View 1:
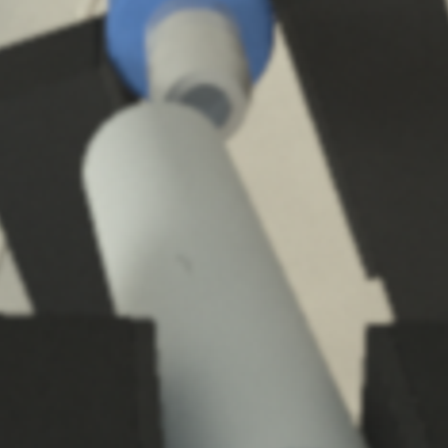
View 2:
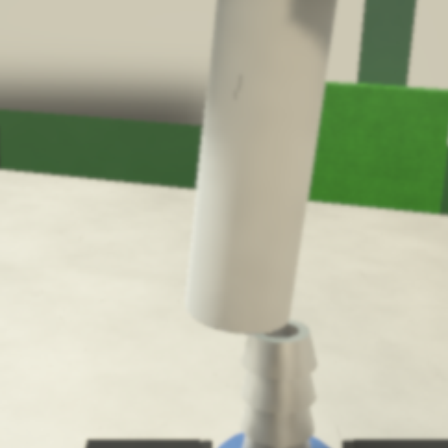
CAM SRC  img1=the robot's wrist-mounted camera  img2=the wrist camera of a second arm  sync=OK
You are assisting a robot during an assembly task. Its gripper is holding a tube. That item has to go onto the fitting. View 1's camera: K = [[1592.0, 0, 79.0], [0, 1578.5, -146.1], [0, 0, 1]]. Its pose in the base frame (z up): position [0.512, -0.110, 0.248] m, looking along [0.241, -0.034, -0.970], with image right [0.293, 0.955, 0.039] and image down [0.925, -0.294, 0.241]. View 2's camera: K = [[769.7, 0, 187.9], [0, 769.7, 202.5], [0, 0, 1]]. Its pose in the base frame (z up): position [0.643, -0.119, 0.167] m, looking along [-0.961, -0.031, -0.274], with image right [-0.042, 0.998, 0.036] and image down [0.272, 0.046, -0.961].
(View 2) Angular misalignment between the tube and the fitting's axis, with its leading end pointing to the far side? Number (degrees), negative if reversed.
2

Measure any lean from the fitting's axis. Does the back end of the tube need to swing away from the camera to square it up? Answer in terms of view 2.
Yes

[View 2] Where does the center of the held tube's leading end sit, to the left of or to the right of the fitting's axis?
left

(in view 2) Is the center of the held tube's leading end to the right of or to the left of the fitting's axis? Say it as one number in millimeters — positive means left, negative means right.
4.7

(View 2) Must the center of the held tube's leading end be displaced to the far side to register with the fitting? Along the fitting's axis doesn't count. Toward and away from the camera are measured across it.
yes

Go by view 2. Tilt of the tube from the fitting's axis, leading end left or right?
left

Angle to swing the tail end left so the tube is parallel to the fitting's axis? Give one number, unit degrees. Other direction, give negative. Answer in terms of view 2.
6
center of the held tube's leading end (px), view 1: (156, 167)
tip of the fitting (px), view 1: (204, 108)
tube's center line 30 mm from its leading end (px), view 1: (232, 382)
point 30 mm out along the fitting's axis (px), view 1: (237, 298)
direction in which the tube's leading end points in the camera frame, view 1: [-0.11, -0.24, 0.96]
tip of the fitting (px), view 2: (279, 329)
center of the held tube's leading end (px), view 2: (237, 311)
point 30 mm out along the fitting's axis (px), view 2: (286, 57)
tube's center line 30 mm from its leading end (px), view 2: (272, 28)
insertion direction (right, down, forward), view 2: [0.01, 0.97, 0.25]
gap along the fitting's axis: 3.2 mm
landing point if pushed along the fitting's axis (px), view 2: (236, 338)
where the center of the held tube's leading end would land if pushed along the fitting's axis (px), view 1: (154, 150)
